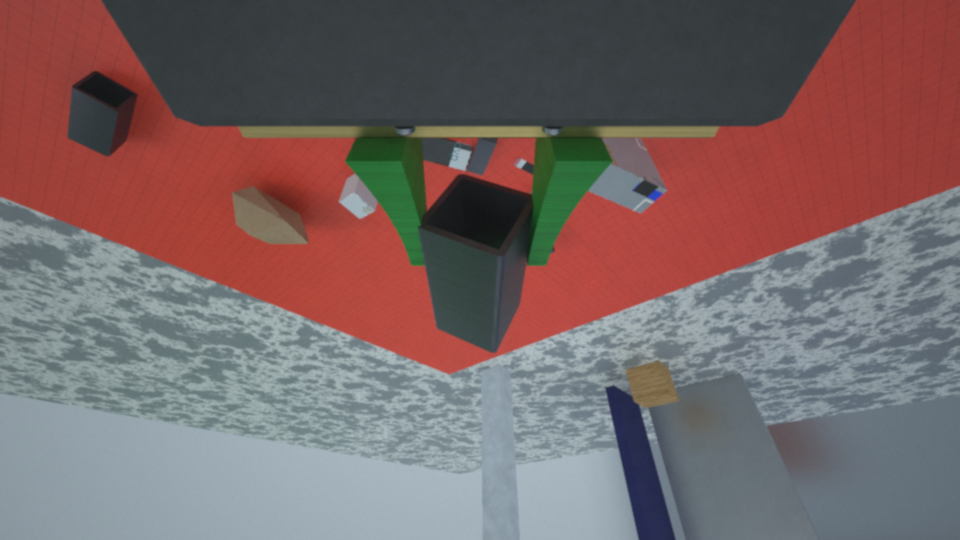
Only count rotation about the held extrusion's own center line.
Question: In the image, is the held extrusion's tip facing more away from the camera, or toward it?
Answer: away
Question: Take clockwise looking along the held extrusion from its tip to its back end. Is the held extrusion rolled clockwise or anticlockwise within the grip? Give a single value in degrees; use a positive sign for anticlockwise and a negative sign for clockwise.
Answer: 26
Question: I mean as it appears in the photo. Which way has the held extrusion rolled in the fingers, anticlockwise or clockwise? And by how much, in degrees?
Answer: clockwise, 26°
